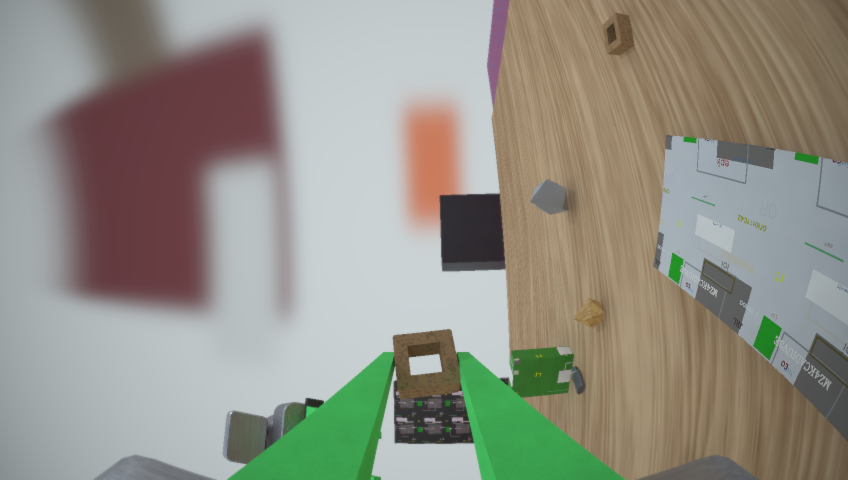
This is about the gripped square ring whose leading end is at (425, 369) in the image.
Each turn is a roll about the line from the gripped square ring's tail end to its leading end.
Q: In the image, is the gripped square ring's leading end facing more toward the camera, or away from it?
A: away
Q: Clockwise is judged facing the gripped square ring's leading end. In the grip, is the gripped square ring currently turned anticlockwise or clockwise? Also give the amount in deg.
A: clockwise, 7.5°
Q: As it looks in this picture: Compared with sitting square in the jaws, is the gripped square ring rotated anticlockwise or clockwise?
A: anticlockwise
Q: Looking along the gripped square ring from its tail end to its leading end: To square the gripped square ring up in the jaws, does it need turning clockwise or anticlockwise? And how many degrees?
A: clockwise, 7.5°
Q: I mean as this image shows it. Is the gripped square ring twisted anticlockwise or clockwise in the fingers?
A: anticlockwise
